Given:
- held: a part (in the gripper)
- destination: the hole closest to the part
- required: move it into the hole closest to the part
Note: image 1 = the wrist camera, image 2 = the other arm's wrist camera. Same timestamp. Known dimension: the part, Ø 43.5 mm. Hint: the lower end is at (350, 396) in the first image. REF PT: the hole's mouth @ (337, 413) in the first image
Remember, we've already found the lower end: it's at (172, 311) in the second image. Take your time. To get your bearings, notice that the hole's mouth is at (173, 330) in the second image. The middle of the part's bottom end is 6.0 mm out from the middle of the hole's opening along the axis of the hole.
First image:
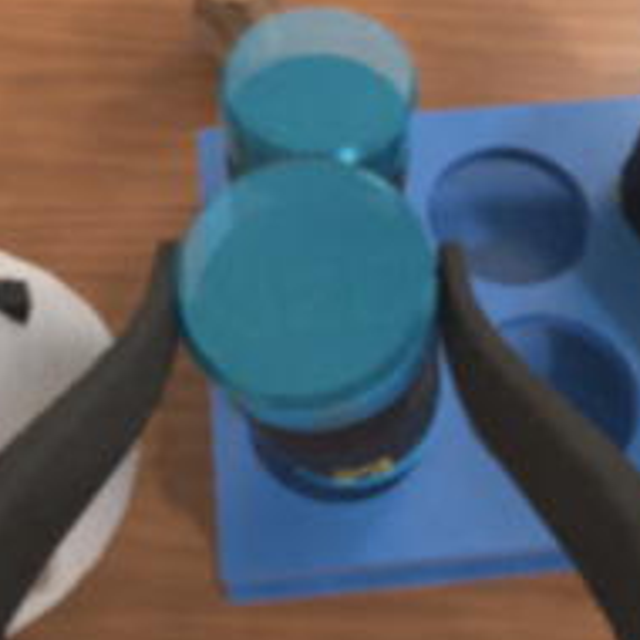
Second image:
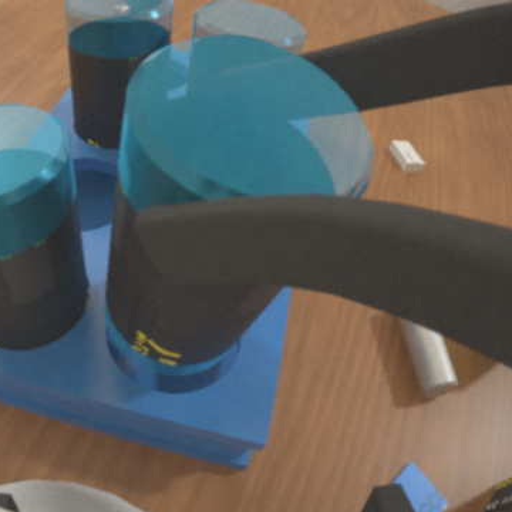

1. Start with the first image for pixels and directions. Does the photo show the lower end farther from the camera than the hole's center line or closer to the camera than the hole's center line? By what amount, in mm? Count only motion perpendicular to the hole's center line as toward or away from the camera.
Farther, 2.3 mm
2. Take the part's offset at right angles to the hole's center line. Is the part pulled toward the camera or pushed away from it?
pushed
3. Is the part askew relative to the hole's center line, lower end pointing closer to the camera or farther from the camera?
Farther
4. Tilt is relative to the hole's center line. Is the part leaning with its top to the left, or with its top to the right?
Top to the left
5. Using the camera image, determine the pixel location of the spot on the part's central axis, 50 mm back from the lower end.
(326, 340)
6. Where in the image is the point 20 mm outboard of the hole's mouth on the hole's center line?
(339, 382)
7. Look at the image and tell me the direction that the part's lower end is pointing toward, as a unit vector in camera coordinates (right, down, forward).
[0.13, 0.35, 0.93]
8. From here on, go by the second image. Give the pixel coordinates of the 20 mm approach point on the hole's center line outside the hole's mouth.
(178, 295)
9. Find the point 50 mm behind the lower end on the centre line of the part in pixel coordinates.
(208, 227)
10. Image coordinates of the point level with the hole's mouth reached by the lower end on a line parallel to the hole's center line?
(171, 321)
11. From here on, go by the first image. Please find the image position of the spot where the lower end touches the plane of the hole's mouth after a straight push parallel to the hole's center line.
(349, 405)
